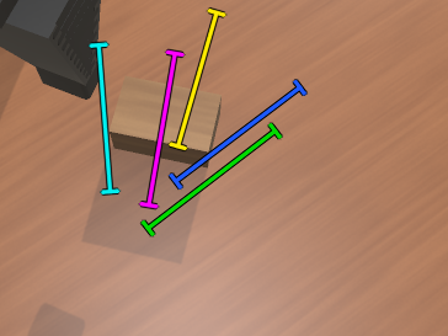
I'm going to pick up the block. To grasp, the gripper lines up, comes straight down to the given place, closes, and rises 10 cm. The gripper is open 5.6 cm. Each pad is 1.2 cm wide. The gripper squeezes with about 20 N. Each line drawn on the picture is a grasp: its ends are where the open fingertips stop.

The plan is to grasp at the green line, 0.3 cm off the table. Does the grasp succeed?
No.
